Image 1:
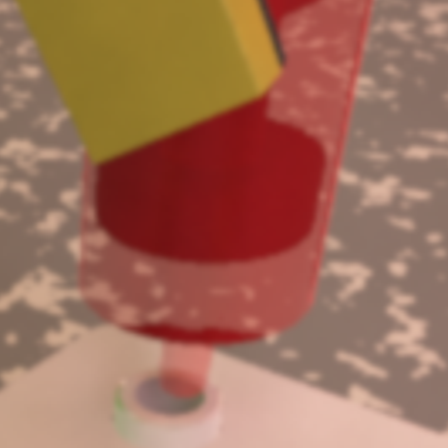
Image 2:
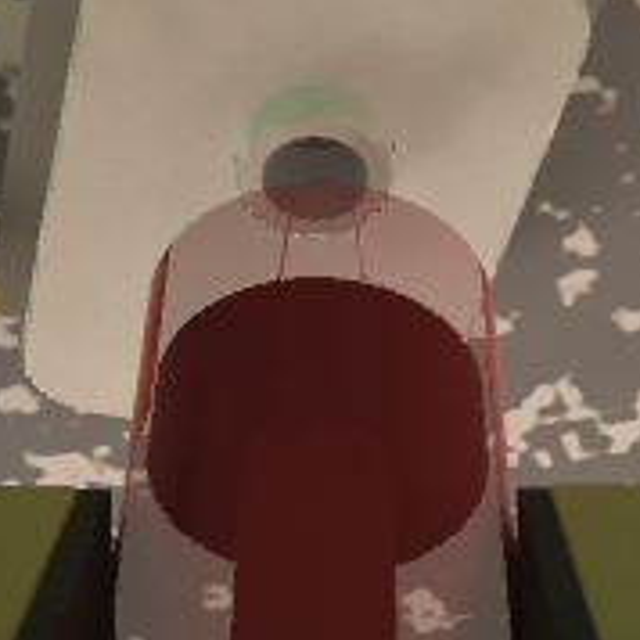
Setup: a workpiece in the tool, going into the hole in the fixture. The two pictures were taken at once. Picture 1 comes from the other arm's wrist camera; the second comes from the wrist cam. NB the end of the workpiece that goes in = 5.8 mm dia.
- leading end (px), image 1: (182, 384)
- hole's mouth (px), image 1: (169, 395)
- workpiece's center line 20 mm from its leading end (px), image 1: (204, 200)
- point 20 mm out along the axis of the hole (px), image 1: (188, 213)
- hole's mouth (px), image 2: (315, 179)
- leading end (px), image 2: (322, 204)
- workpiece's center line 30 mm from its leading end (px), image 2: (315, 542)
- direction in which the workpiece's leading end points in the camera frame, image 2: [0.02, -0.65, 0.76]
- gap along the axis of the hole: 1.3 mm
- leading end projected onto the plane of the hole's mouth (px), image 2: (322, 193)
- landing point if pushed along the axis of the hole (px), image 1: (181, 395)

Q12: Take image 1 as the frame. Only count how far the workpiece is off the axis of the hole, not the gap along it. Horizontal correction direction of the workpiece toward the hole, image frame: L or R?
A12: L

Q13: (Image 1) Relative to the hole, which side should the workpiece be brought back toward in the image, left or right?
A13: Left

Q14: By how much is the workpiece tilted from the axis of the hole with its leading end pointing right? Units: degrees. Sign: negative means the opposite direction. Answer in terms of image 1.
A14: 0

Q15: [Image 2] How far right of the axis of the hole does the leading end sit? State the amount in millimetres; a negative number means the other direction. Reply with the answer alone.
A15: 0.6
